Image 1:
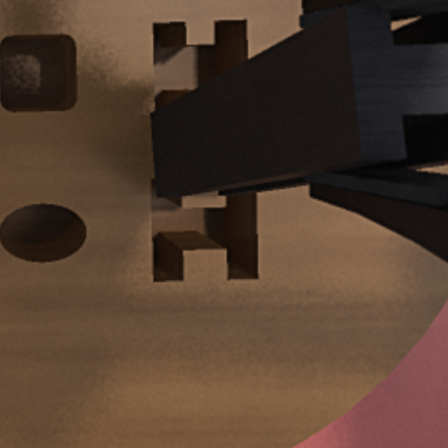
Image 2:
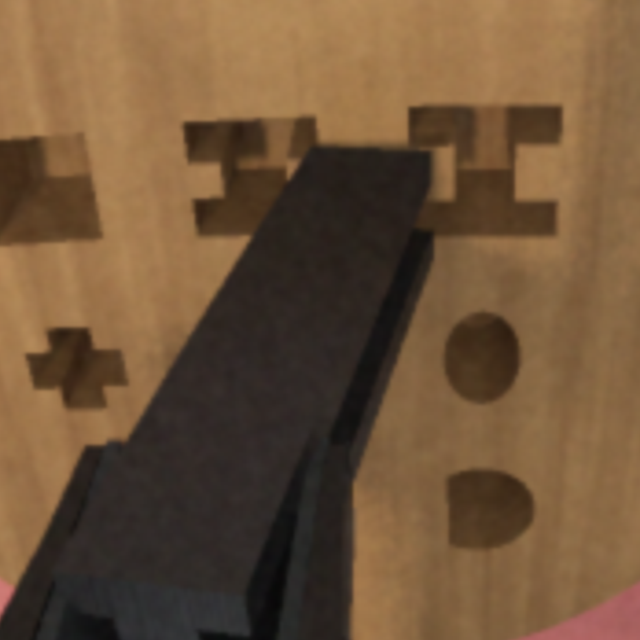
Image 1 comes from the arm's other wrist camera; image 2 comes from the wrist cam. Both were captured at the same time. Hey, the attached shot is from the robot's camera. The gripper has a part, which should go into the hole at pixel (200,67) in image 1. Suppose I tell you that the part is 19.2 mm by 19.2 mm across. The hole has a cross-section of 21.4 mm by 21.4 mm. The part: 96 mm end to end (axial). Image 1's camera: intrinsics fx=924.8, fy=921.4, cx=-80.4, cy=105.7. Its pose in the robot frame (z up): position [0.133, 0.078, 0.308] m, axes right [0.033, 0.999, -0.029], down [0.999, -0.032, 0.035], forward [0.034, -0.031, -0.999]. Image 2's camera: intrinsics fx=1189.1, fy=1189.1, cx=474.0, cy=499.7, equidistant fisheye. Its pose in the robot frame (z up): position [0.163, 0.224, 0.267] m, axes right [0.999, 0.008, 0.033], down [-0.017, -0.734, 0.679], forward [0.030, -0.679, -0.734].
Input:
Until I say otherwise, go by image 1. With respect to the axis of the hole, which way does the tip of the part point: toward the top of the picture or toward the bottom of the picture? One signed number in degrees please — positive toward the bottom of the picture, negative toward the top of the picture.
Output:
11
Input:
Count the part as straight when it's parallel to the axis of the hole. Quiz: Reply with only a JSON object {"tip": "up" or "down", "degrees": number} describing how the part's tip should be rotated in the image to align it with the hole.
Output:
{"tip": "up", "degrees": 11}
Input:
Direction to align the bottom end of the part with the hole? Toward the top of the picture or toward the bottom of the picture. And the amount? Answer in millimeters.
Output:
up, 19 mm
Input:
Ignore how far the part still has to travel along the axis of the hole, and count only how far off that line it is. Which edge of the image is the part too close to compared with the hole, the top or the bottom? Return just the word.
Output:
bottom
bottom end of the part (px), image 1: [195, 153]
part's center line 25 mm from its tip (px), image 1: [233, 141]
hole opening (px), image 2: [254, 178]
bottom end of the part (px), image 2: [373, 202]
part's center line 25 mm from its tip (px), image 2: [335, 280]
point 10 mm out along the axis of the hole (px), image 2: [246, 208]
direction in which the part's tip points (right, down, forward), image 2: [0.15, -0.64, 0.75]
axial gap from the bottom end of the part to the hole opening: 4 mm
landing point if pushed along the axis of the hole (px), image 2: [374, 189]
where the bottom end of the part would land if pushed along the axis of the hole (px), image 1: [190, 152]
